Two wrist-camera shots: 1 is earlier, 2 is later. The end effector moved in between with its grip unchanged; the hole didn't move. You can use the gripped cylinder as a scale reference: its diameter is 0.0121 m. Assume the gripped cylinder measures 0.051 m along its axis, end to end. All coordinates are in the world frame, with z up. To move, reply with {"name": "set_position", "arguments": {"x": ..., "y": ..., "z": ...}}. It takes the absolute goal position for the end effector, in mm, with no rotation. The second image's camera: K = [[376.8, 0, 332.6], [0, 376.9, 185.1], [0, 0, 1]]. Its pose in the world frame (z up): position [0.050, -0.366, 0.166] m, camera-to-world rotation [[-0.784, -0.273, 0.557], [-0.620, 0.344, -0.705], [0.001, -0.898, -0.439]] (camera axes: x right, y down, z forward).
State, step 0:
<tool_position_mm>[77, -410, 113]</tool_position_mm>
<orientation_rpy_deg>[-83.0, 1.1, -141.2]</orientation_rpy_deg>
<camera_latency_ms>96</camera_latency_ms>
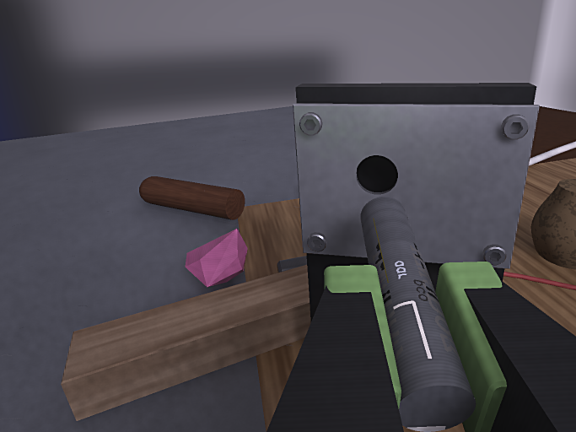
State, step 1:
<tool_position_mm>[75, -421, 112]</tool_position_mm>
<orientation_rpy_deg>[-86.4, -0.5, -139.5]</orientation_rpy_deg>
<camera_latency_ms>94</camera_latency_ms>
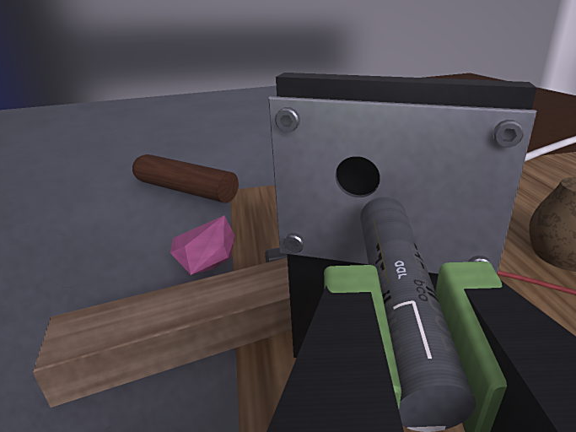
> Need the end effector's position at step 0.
[77, -410, 113]
